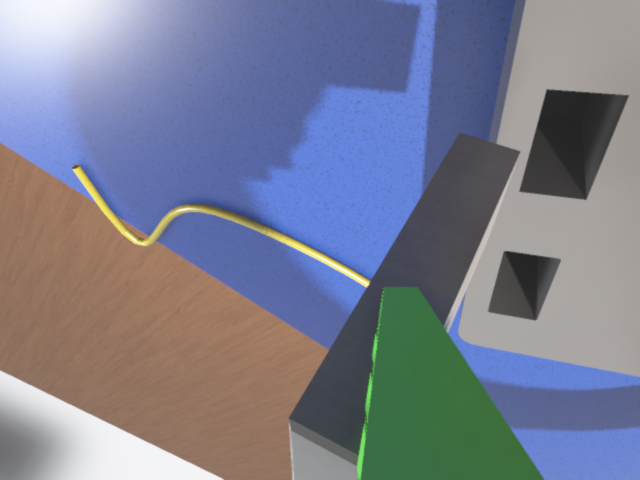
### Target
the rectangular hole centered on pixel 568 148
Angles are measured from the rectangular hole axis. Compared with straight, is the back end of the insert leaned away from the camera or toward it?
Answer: Toward the camera
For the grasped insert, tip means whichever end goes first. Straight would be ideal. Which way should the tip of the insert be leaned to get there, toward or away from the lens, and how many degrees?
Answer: Toward the lens, 6°
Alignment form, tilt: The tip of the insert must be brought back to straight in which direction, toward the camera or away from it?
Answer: The tip must be brought back 6° toward the camera.
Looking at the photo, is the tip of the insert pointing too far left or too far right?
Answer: It's pointing too far right.
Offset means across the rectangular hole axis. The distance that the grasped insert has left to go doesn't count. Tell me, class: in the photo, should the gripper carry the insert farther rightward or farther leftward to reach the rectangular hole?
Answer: It should carry it farther rightward.
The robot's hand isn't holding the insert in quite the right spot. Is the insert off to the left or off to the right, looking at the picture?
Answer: It's off to the left.
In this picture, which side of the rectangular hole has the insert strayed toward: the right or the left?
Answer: It has strayed toward the left.
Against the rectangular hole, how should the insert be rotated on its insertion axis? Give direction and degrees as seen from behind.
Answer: Anticlockwise 5°
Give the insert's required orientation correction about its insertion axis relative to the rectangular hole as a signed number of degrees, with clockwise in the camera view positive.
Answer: -5°
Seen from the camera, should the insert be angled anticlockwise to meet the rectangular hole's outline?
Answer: Yes
